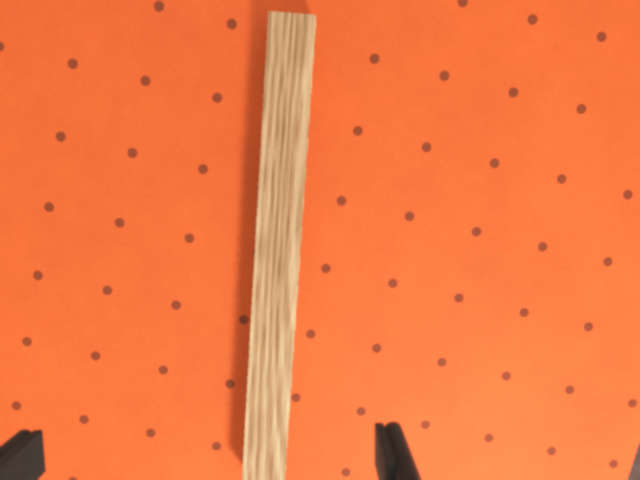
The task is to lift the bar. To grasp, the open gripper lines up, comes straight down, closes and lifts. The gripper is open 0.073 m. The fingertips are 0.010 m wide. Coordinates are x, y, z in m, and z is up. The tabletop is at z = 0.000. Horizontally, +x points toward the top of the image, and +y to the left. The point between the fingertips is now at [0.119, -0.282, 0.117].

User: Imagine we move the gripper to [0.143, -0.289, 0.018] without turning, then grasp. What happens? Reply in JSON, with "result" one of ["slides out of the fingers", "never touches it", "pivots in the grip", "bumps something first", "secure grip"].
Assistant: {"result": "never touches it"}

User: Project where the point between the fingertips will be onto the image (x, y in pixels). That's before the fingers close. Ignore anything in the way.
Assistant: [276, 264]

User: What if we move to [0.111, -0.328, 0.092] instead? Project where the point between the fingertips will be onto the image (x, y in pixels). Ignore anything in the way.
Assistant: [395, 420]

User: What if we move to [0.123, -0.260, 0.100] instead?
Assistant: [138, 392]
